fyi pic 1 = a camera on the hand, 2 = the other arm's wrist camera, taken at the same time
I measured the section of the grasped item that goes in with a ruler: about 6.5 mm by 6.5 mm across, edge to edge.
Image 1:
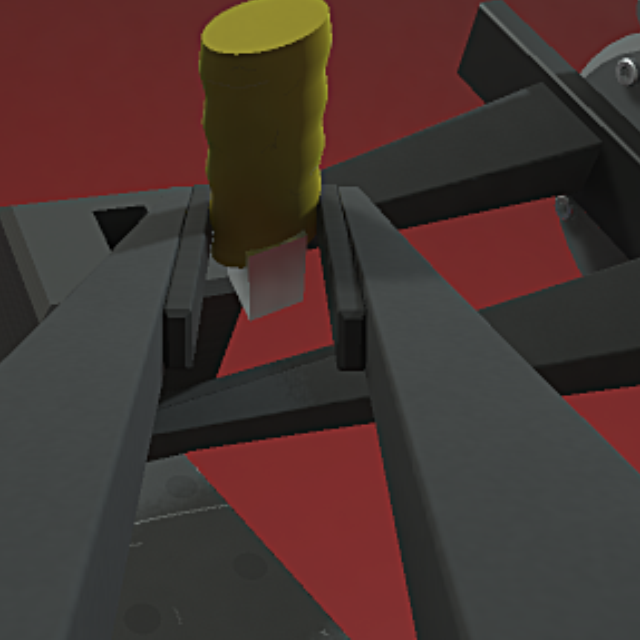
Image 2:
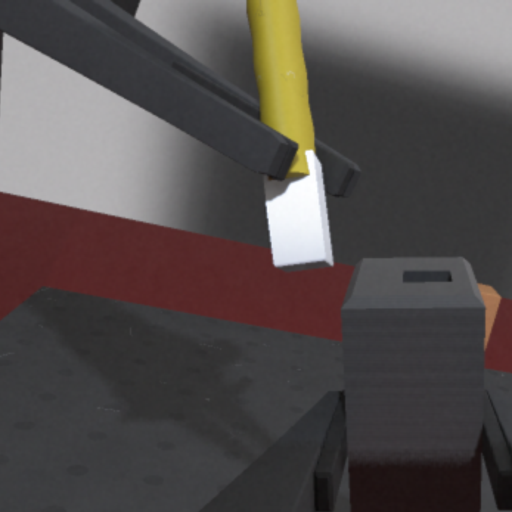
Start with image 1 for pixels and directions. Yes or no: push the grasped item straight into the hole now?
No. Swing the grasped item's tail end 12 deg to the right and 17 deg away from the viewer, pivoting on its tip. Shift the grasped item 17.5 mm to the left and 7.1 mm away from the viewer. Then slide it straight in.
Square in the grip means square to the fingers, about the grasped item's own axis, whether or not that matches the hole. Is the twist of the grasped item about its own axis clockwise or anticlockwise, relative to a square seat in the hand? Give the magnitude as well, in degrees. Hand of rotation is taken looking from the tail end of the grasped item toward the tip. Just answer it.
Anticlockwise, 24 deg
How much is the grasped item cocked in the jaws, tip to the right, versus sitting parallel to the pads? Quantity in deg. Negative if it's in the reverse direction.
0
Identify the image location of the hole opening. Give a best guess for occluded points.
x=128, y=227
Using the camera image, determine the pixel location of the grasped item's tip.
x=265, y=288
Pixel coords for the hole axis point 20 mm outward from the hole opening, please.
x=162, y=97
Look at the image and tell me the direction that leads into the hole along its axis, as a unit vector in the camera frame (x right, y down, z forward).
[-0.26, 0.79, 0.56]
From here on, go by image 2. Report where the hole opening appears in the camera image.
x=427, y=276
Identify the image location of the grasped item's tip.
x=304, y=266
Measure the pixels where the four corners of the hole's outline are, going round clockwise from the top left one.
x=403, y=271, x=449, y=270, x=452, y=281, x=402, y=282
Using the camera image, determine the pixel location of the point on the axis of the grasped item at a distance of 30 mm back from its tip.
x=276, y=36
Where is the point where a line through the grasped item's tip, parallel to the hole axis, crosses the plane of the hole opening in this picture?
x=306, y=295
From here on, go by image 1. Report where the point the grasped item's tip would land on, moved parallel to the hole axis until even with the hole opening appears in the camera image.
x=256, y=312
